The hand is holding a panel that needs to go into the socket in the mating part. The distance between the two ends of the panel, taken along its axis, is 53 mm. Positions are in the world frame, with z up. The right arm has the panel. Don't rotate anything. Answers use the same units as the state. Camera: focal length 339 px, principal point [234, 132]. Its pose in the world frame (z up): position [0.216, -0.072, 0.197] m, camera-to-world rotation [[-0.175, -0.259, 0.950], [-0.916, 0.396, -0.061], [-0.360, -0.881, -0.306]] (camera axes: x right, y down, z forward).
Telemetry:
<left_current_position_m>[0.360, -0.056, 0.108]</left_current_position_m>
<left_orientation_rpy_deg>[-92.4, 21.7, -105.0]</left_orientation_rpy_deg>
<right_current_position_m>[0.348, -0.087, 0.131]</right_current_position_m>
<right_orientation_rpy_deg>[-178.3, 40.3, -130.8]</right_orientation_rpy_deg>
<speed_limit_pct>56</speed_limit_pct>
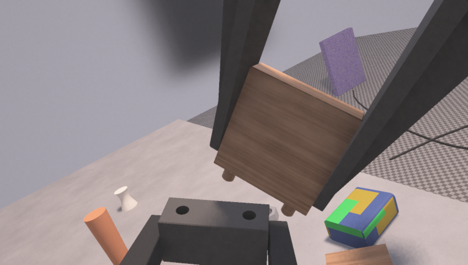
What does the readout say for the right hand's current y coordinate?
-0.087 m
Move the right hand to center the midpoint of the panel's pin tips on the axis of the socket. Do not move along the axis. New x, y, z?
[0.348, -0.070, 0.137]
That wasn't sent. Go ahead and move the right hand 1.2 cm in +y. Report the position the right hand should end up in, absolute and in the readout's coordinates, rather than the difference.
[0.348, -0.075, 0.131]
